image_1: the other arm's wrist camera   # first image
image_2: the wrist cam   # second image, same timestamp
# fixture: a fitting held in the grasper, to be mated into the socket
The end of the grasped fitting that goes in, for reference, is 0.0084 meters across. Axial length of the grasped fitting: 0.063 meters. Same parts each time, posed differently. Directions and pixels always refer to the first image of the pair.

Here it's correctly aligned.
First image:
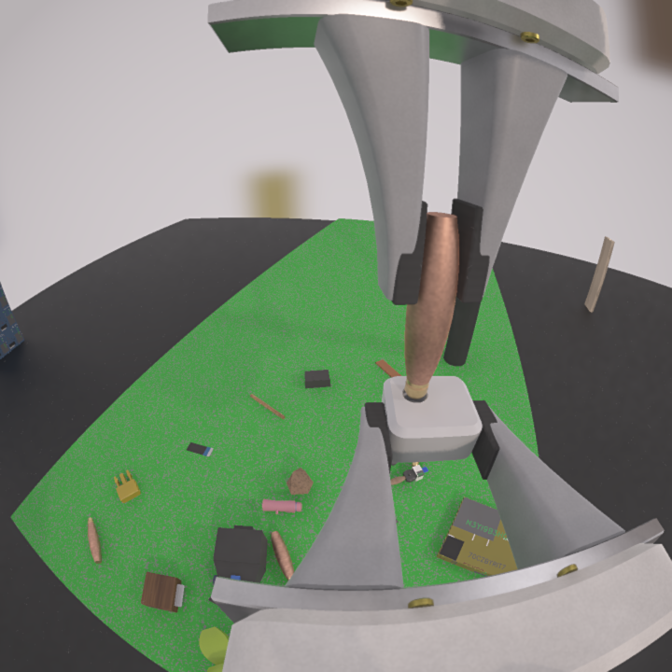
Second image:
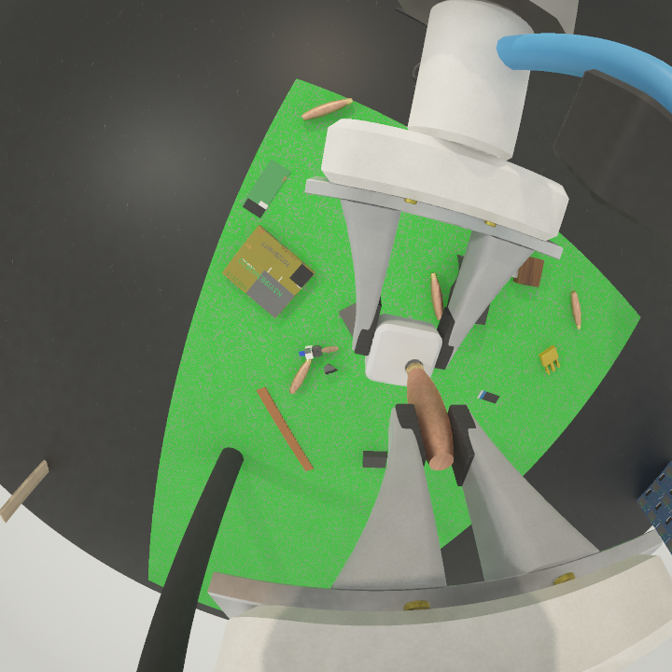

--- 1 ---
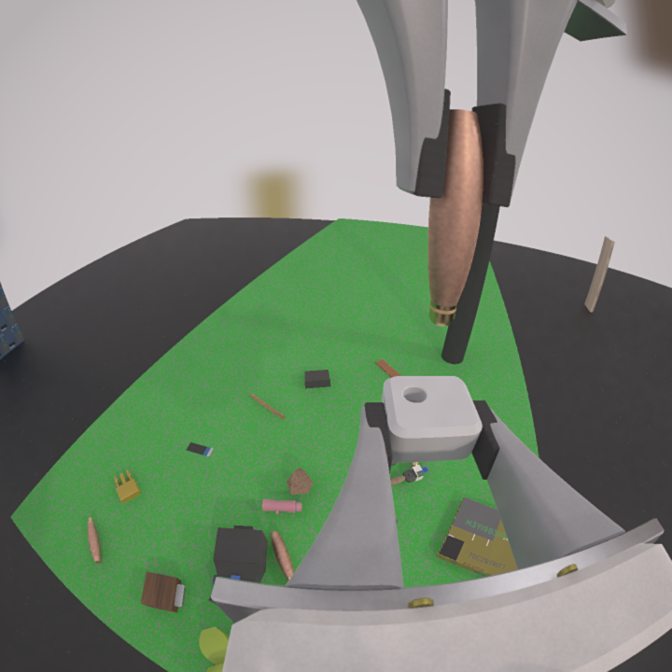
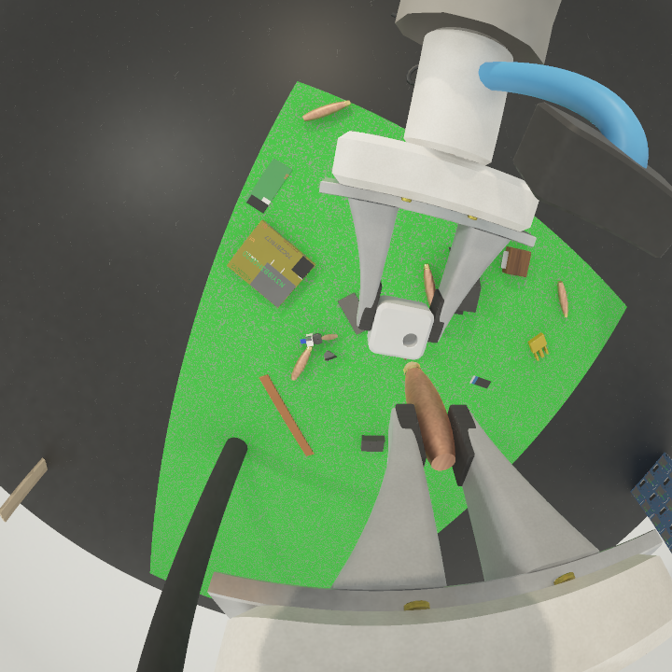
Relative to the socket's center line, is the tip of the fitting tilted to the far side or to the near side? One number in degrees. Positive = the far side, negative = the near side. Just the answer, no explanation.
1

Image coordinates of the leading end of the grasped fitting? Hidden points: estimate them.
(440, 320)

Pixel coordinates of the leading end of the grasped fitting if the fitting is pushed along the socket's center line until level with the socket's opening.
(426, 392)
